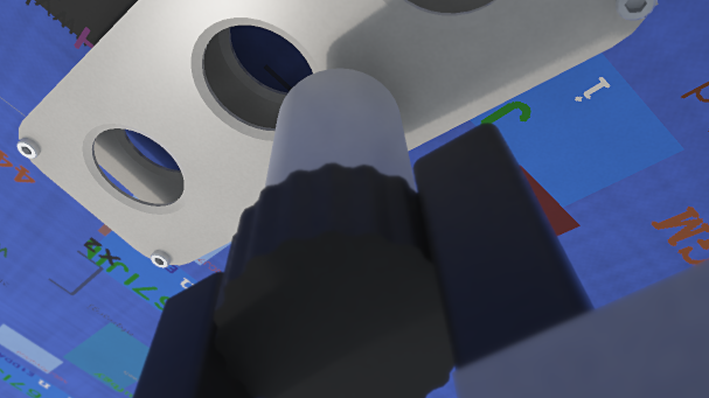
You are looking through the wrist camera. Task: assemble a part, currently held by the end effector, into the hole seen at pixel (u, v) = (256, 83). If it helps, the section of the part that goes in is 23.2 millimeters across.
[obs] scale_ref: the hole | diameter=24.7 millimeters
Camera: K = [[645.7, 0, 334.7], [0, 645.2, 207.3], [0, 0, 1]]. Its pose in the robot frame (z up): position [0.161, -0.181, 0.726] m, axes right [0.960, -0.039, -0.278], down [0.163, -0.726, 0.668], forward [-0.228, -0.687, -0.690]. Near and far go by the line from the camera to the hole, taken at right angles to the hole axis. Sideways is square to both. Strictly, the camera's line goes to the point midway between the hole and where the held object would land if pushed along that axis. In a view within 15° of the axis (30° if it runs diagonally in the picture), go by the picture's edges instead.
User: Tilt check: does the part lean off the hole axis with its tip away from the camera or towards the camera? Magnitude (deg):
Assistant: 18 degrees away
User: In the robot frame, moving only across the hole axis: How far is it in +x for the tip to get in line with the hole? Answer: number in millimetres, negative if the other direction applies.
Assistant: -19.5
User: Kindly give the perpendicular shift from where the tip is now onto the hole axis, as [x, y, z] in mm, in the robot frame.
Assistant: [-19.5, 1.6, 0.0]
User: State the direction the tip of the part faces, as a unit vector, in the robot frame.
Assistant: [-0.28, -0.20, -0.94]
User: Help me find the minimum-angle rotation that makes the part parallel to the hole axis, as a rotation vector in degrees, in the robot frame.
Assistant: [12, -16, 0]
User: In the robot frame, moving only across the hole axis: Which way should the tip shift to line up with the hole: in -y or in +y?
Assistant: +y
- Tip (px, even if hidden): [339, 125]
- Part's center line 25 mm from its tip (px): [340, 193]
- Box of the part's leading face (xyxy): [284, 72, 394, 174]
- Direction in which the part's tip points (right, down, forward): [0.00, -0.53, 0.85]
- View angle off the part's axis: 25 degrees
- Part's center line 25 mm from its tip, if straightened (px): [297, 215]
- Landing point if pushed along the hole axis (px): [350, 102]
